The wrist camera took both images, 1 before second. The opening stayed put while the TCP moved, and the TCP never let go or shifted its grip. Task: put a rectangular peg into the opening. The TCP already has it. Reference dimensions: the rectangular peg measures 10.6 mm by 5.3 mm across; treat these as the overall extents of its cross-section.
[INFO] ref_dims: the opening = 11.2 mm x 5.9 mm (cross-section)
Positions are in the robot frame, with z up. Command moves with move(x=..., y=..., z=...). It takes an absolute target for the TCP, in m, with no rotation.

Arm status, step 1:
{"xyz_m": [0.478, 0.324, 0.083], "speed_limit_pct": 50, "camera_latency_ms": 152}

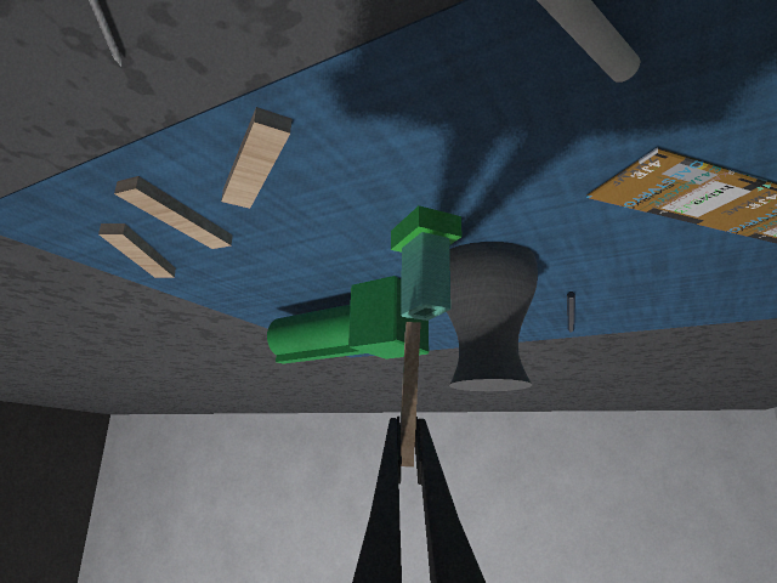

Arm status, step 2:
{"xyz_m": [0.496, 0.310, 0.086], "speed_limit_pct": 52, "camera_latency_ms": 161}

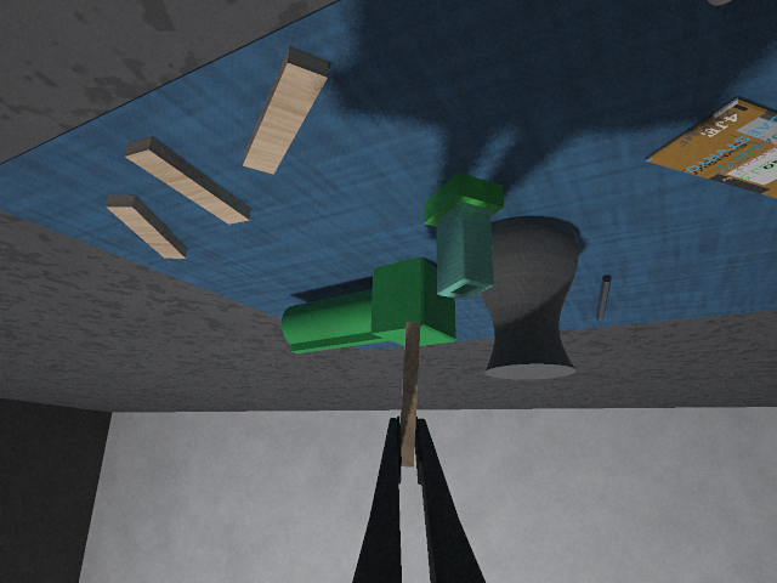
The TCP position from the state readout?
[0.496, 0.310, 0.086]
